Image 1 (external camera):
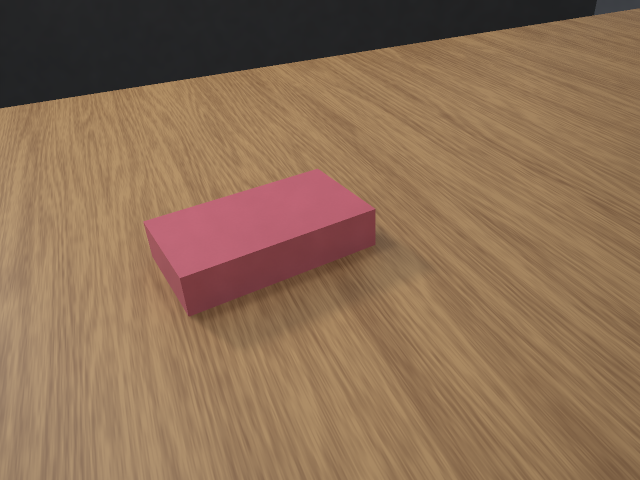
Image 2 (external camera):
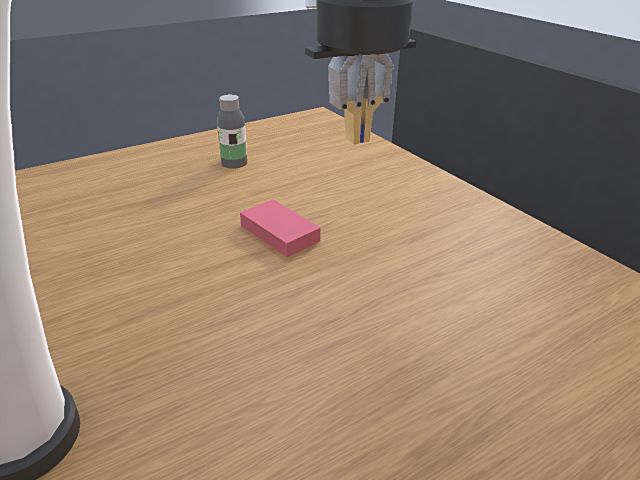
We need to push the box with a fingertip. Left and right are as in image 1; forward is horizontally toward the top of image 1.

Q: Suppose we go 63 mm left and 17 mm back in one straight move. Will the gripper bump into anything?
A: No.
